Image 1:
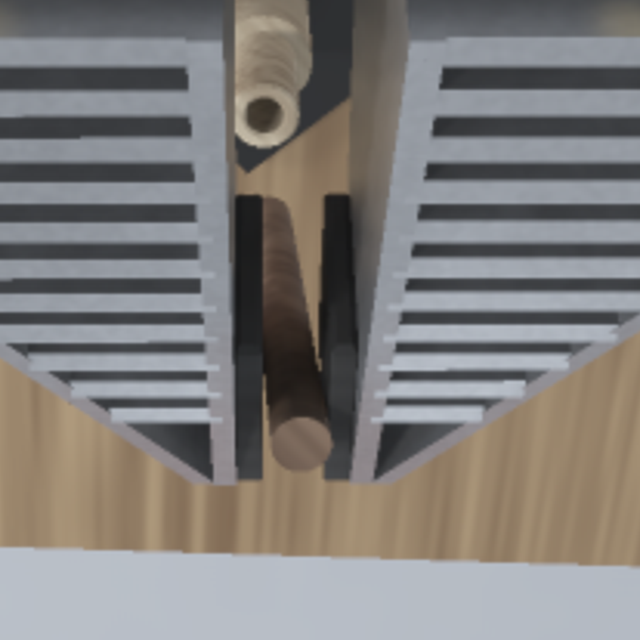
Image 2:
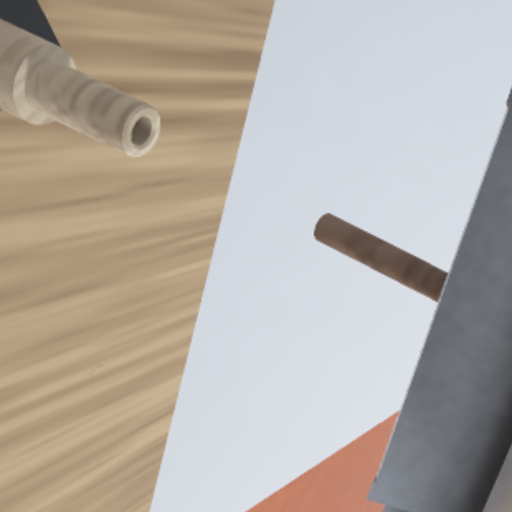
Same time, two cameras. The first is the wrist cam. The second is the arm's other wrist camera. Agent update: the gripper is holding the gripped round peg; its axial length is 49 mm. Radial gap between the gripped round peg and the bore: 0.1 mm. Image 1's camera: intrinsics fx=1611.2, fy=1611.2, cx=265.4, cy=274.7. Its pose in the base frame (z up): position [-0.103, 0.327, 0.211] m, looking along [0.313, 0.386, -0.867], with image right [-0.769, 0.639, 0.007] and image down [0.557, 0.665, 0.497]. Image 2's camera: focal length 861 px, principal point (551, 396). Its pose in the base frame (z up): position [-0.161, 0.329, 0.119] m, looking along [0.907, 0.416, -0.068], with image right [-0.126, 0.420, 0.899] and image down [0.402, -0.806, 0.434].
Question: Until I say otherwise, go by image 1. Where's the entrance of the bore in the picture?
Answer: (264, 116)
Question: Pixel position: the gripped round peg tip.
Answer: (269, 217)
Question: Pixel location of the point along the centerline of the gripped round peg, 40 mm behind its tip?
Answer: (293, 391)
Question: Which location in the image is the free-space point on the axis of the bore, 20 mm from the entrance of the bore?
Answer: (265, 195)
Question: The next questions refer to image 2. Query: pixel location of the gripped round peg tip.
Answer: (323, 227)
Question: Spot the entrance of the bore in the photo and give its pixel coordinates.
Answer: (143, 132)
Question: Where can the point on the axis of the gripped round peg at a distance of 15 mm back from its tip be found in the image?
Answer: (412, 272)
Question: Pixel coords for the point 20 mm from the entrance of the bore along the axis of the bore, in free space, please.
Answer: (262, 189)
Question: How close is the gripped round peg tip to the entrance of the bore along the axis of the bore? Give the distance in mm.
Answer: 32 mm
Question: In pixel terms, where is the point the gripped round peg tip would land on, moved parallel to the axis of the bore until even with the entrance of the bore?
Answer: (126, 132)
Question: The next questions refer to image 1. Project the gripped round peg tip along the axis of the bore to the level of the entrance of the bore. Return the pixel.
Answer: (266, 87)
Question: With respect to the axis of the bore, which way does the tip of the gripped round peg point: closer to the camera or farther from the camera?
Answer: farther
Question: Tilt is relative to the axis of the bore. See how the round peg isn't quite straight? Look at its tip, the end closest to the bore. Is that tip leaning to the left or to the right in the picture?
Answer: Left
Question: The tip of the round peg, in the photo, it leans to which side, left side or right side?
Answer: left
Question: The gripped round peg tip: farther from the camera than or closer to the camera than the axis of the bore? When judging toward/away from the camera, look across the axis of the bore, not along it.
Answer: closer
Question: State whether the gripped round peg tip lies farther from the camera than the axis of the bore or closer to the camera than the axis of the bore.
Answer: closer
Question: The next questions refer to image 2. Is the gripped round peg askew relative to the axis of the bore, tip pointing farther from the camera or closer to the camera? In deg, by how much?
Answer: farther, 9.0°
